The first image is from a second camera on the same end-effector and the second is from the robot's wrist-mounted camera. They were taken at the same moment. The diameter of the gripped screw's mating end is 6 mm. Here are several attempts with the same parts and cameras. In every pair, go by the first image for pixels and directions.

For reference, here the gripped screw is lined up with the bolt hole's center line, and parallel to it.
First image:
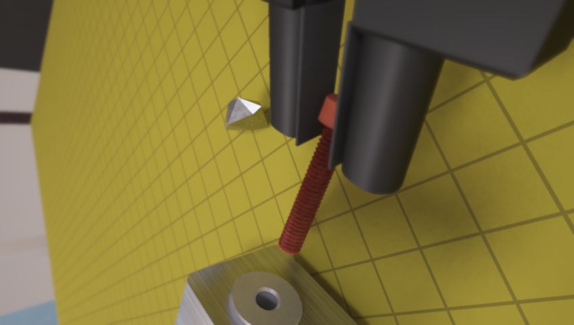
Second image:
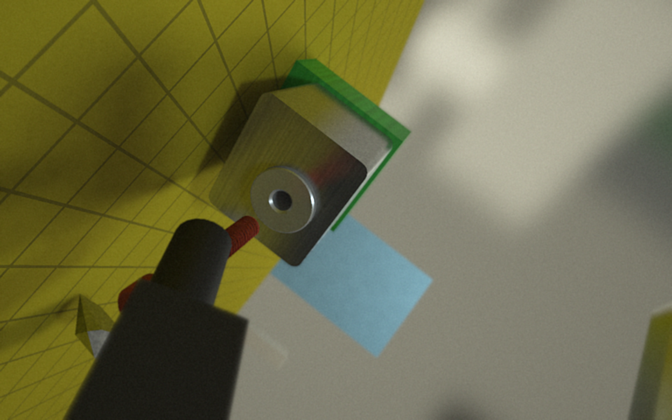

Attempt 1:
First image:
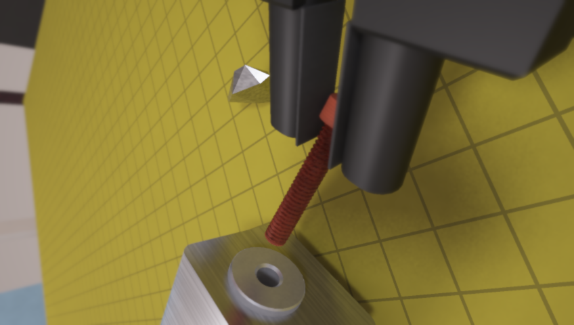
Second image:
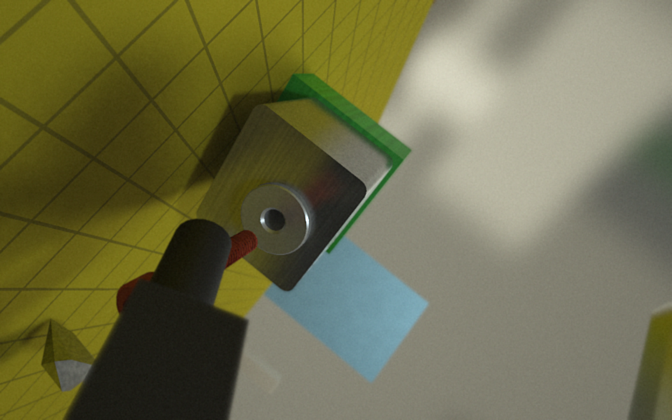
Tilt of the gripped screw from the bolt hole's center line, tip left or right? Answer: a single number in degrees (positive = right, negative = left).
-4
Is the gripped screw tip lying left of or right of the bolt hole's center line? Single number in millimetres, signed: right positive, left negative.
-2.7
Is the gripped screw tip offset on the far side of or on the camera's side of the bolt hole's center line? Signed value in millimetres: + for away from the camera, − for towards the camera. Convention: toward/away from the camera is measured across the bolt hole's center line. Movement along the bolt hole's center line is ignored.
2.8
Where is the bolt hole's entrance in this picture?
x=269, y=274
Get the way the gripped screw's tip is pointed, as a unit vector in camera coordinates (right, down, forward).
[-0.42, 0.81, 0.41]
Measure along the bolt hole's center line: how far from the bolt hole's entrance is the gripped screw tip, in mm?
8.9 mm
